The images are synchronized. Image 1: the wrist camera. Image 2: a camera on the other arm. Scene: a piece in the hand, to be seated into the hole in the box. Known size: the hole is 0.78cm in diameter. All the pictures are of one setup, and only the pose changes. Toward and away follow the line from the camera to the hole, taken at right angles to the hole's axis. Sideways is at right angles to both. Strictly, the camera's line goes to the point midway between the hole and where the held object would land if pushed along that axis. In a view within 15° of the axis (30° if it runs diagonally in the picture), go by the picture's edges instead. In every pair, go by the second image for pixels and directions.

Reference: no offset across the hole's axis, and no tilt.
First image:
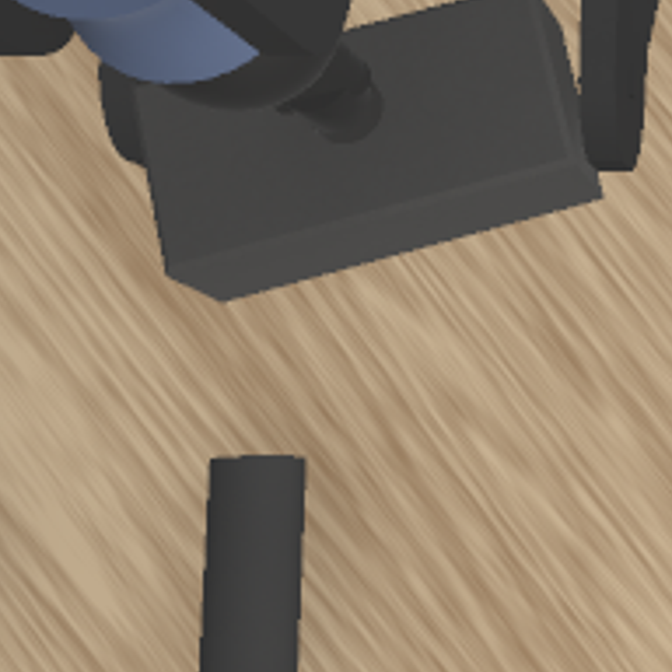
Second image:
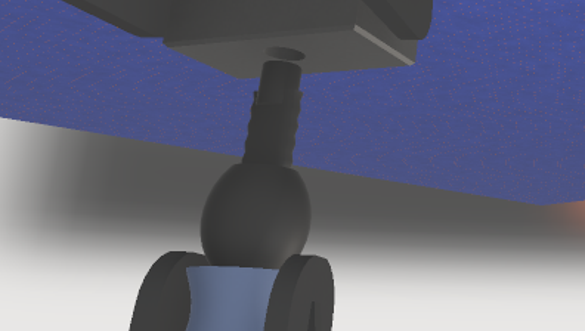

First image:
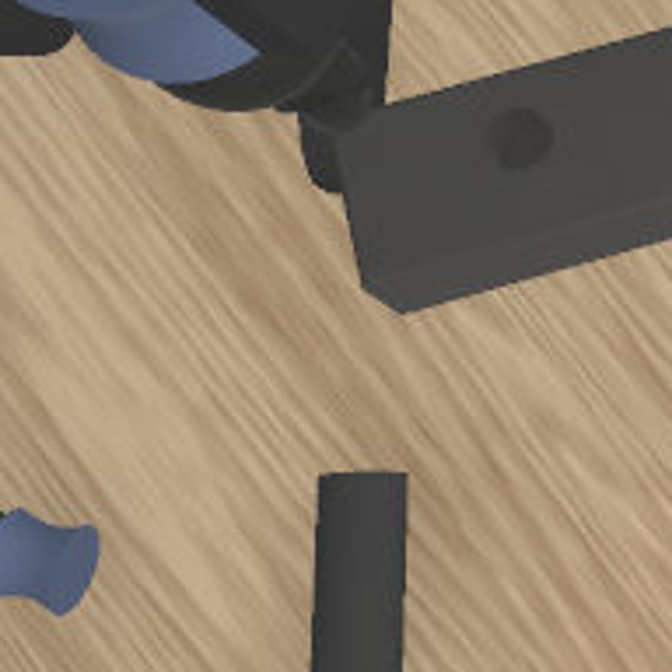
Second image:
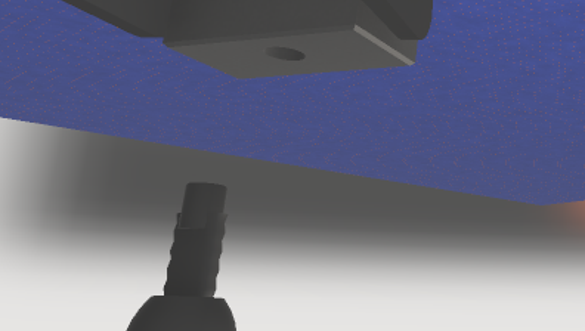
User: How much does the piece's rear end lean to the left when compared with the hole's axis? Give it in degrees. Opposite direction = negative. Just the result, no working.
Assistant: -1

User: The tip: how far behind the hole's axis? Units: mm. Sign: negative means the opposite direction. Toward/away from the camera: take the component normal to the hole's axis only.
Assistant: +8.6

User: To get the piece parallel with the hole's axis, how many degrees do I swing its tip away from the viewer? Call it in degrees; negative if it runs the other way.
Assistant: +1

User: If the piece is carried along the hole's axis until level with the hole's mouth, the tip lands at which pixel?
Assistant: [230, 58]

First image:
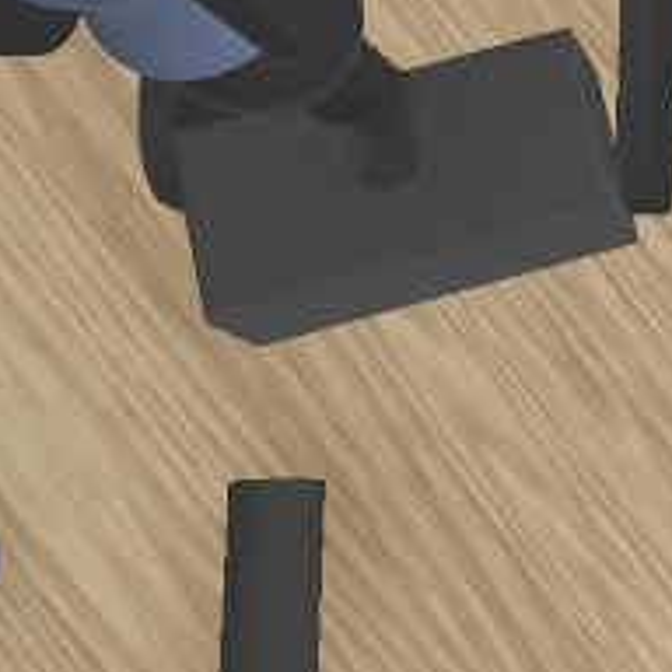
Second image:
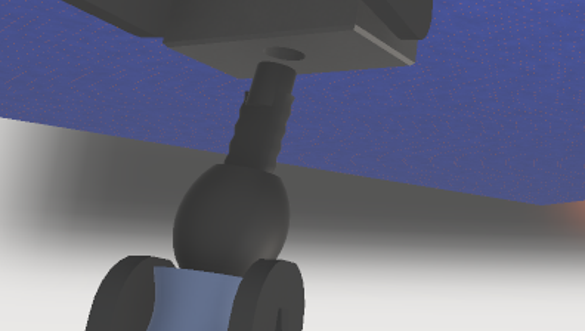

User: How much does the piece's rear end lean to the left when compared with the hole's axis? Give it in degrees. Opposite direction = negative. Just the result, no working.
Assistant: +6

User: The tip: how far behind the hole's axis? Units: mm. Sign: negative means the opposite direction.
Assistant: -3.4

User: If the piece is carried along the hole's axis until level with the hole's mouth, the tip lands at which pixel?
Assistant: [280, 47]

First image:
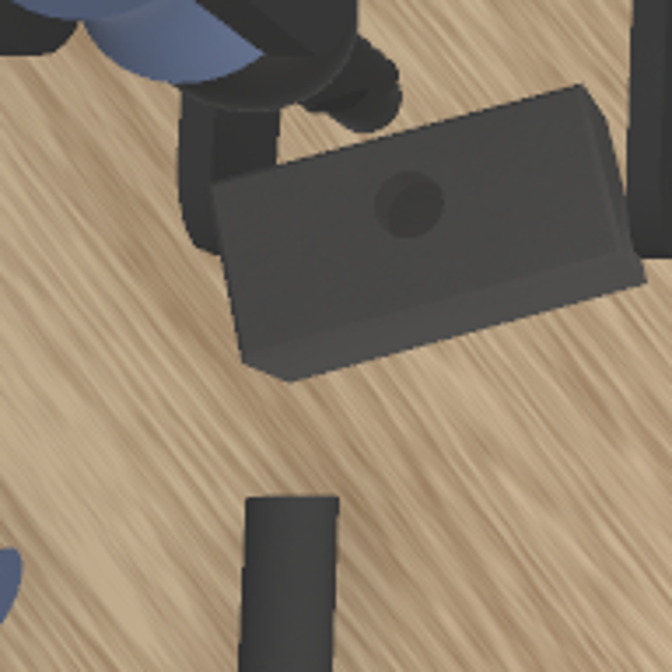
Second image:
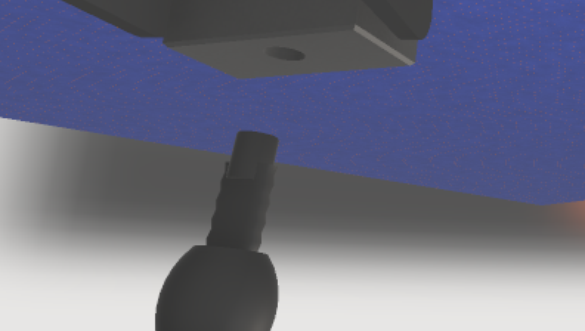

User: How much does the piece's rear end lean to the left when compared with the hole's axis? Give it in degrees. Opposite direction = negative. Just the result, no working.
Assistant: +3

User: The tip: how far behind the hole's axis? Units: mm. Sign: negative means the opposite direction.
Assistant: -6.3

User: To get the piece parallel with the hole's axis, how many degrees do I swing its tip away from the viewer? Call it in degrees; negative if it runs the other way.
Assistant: +2

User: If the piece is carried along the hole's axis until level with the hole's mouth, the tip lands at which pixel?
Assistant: [274, 41]

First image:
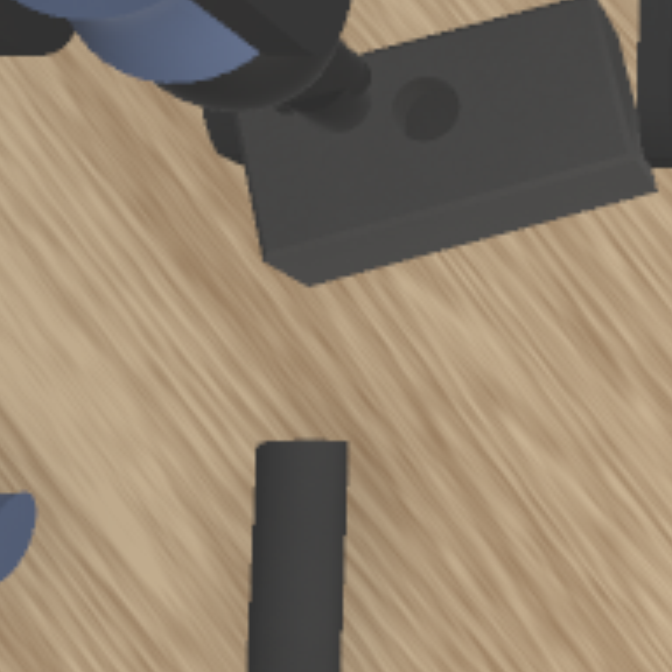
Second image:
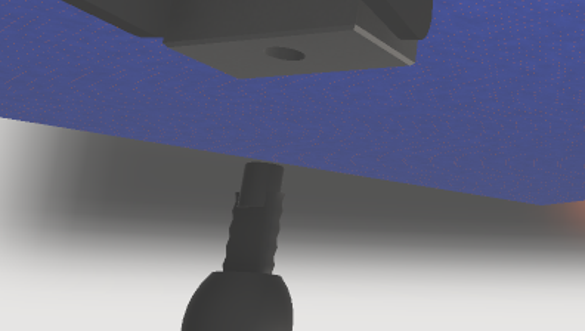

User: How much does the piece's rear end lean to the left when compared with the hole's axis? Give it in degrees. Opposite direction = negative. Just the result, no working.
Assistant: 0

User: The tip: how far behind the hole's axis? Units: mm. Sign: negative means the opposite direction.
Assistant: +6.1

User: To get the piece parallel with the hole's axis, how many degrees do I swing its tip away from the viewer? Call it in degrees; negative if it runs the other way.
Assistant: 0

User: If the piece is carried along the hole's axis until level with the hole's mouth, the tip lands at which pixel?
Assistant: [281, 62]

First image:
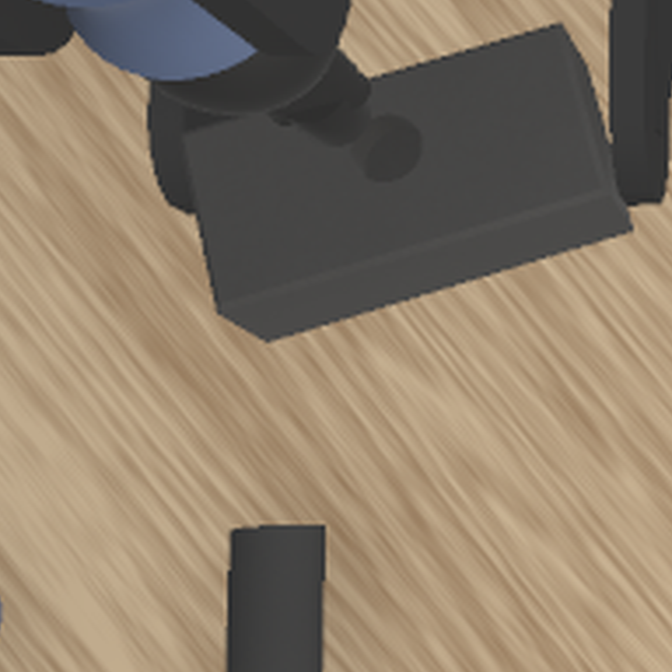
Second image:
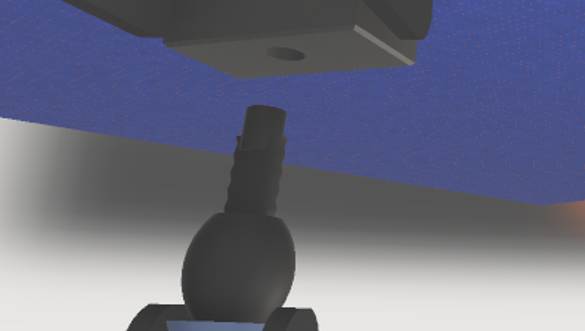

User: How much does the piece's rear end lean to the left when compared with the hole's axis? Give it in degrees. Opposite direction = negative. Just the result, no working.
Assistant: 0

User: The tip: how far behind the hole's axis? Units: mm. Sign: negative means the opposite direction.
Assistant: +0.8

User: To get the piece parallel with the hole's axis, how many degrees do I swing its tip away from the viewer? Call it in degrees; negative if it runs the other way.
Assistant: 0

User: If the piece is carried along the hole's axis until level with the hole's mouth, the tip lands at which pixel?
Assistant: [276, 53]
